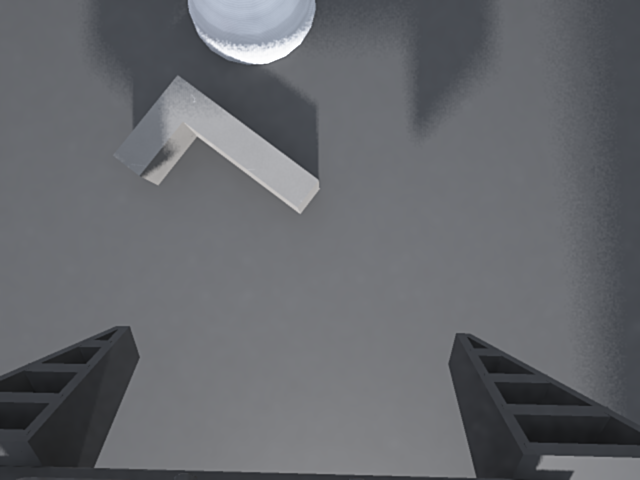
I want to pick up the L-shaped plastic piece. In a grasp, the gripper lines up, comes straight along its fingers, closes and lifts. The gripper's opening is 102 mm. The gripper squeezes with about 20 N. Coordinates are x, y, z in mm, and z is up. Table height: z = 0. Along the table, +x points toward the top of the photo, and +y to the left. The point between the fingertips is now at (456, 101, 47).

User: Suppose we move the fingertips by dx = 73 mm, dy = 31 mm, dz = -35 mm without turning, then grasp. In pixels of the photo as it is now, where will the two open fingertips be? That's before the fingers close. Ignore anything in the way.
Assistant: (110, 152) and (348, 156)

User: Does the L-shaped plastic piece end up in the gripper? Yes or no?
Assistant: Yes

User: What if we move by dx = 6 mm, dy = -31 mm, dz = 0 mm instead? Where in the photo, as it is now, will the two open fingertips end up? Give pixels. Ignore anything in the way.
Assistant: (230, 323) and (548, 330)
